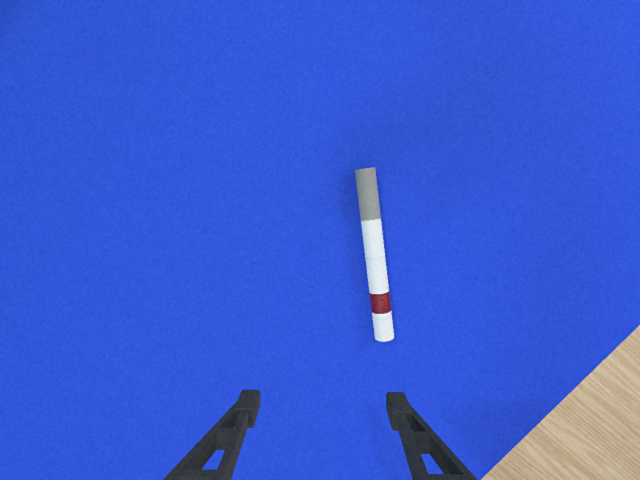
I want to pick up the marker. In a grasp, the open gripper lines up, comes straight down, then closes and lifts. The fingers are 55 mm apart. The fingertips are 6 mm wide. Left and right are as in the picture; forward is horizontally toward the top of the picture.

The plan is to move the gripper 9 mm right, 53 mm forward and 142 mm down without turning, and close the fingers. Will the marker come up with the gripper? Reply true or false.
false

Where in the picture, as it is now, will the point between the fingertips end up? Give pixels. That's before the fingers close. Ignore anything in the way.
[335, 238]

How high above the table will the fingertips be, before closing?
6 mm
